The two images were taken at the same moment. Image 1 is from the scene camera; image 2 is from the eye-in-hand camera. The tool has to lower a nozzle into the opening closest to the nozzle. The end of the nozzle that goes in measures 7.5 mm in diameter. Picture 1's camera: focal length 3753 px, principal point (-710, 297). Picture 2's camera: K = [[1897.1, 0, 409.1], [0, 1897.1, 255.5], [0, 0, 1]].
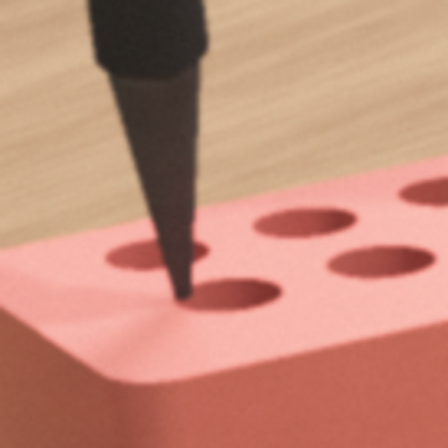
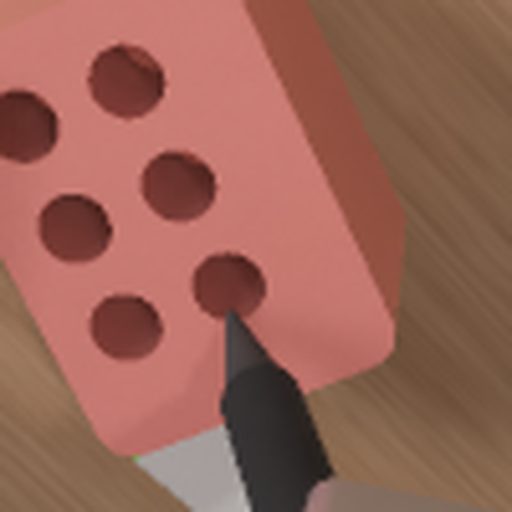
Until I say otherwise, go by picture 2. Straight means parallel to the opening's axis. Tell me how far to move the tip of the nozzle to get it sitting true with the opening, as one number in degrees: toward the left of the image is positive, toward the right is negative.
-15°

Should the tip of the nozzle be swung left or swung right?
It should be swung right.

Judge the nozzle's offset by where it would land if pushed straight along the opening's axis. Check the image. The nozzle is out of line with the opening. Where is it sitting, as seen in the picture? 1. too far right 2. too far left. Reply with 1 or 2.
1

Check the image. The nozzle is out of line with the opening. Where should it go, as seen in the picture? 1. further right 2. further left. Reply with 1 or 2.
2

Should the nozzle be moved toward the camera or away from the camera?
toward the camera
